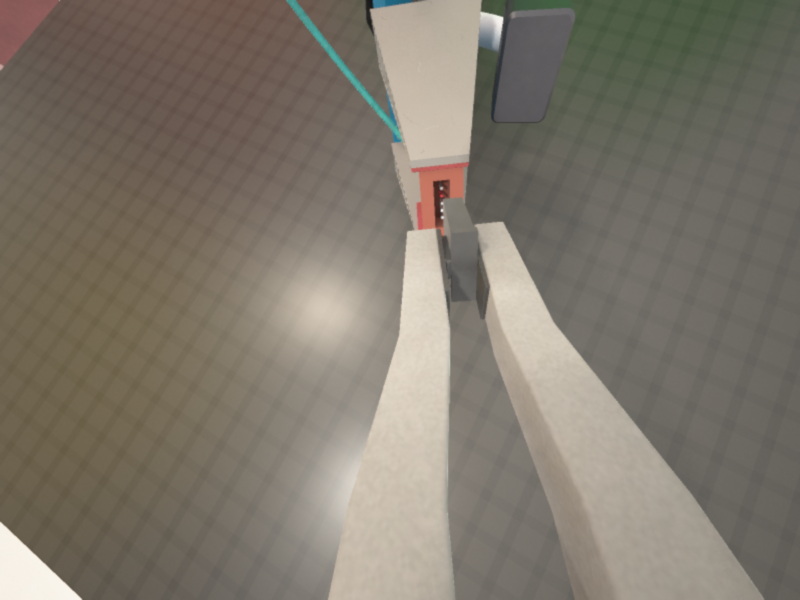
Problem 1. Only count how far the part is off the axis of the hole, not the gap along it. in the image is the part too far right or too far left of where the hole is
too far right
